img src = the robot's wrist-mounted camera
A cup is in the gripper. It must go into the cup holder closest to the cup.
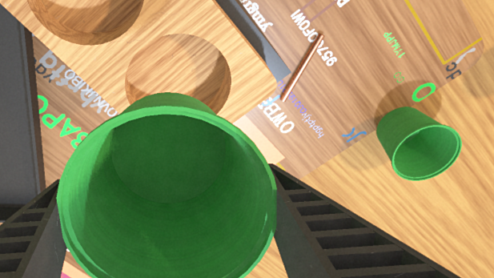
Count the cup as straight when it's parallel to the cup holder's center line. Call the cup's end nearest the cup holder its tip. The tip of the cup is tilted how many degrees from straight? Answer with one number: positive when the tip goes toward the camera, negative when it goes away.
-13°

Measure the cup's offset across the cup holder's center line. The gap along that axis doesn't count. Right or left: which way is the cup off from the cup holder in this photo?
It's off to the left.

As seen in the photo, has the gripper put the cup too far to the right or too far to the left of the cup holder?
It has put it too far to the left.

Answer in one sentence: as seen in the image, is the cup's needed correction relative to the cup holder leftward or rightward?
Its needed correction is rightward.

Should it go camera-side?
No.
